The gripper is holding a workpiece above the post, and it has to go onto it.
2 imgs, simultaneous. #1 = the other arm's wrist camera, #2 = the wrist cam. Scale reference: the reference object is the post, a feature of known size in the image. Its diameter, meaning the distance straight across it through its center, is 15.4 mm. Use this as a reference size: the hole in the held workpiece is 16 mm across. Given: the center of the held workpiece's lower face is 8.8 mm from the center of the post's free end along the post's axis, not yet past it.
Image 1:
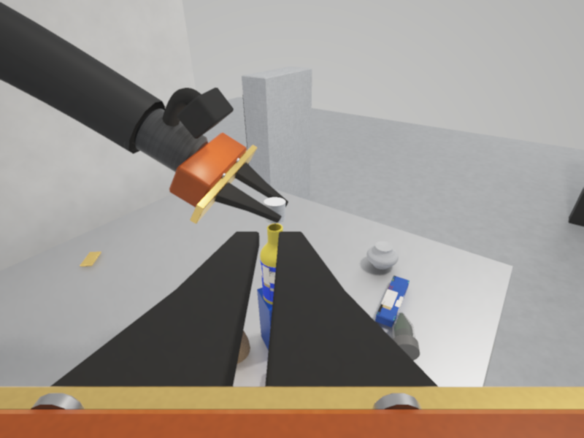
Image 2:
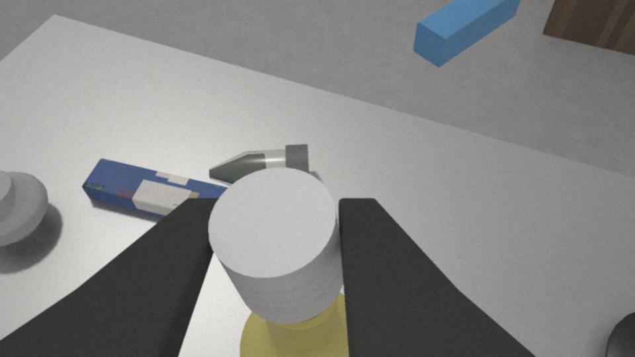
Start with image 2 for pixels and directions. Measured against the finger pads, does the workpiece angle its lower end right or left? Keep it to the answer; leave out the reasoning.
right
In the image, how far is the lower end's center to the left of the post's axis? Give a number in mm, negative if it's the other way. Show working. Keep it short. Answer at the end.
Lower end at (291, 271), post at (298, 291)
Gap along the axis ≈ 8.8 mm
Pushed straight on, it lands at (293, 291)
Its miss has a component of 4.6 px left
Scale that way ≈ 5.12 px/mm
Offset = 4.6 / 5.12 = 0.9 mm
So: 0.9
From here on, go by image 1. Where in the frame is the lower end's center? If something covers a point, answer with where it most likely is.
(274, 219)
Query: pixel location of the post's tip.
(274, 227)
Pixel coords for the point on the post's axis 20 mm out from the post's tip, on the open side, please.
(274, 209)
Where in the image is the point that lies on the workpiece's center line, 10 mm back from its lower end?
(274, 209)
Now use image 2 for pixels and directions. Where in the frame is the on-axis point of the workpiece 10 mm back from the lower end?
(280, 243)
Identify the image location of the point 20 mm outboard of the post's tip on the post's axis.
(292, 240)
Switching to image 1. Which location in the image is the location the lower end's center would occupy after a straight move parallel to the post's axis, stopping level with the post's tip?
(275, 226)
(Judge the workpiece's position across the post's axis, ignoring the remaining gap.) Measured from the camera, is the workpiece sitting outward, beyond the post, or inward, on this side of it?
Outward
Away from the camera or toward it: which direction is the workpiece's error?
Away from the camera.
